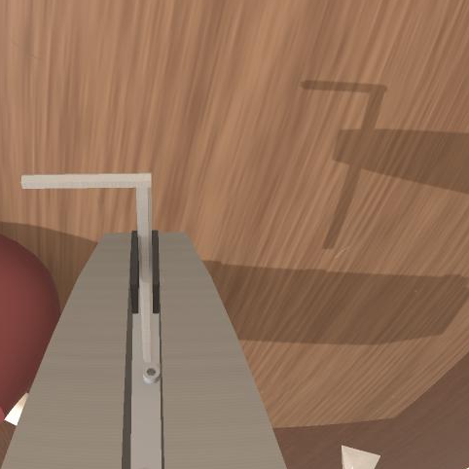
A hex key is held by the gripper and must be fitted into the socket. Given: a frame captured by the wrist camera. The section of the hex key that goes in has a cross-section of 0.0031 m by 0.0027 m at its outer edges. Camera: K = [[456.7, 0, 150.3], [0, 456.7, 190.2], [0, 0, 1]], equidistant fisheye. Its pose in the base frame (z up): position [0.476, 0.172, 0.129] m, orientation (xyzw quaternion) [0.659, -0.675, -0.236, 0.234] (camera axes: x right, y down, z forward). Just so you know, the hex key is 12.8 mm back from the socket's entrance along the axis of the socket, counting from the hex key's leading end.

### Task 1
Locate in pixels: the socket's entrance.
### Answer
[151, 371]
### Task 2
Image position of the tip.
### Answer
[148, 359]
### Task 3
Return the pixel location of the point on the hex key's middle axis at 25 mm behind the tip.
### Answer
[146, 313]
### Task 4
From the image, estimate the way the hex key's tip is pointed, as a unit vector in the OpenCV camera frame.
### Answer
[0.01, 0.77, 0.63]
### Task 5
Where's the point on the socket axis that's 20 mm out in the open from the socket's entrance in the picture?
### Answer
[149, 340]
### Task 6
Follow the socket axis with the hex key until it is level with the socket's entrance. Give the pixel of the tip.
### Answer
[149, 377]
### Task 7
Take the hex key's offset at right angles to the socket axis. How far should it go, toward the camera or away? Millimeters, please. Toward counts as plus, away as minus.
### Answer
-2.3 mm
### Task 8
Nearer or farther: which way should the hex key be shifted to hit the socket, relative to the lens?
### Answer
Farther
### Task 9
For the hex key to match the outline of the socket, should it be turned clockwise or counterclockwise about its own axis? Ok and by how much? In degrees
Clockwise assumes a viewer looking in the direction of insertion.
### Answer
Hard to tell from this view: somewhere between 22° clockwise and 8° counterclockwise. I'd look again from closer, or from another side.
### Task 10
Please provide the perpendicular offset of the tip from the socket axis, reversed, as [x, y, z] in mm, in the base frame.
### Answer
[0.0, -0.7, -2.3]
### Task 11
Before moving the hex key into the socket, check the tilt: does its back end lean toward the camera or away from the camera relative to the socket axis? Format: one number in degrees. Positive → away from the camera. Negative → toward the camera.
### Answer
-1
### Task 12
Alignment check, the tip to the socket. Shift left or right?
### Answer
Right
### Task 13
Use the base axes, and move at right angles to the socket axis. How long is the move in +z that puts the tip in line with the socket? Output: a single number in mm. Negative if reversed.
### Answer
-2.3
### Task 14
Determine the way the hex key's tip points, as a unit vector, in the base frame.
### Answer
[-1.00, 0.01, -0.01]
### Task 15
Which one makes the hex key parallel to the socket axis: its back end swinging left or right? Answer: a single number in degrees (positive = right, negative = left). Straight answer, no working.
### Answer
-1
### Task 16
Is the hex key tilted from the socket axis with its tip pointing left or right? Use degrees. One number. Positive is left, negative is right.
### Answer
1
